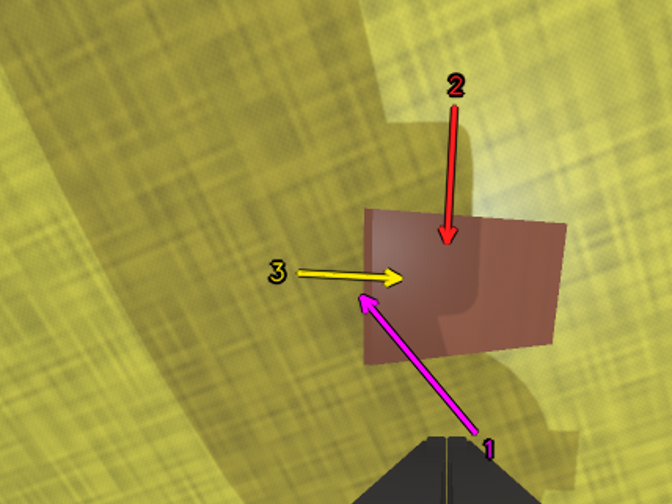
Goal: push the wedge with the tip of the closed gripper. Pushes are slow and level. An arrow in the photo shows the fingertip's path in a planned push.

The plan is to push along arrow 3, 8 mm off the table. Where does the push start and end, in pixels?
From [299, 273] to [399, 278]

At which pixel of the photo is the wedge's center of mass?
[446, 283]

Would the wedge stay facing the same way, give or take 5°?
Yes
